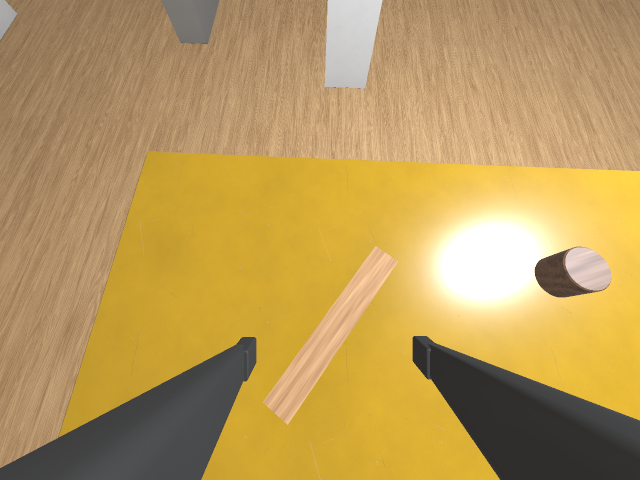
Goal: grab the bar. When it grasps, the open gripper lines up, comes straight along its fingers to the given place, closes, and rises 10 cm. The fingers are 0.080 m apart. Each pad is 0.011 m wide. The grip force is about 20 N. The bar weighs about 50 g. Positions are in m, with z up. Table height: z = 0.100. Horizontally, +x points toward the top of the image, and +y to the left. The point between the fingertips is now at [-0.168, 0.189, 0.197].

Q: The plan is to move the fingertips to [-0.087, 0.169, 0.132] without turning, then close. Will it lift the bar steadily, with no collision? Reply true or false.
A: false

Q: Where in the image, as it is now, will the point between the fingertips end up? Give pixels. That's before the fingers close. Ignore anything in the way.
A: [351, 243]

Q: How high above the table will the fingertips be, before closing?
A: 0.032 m
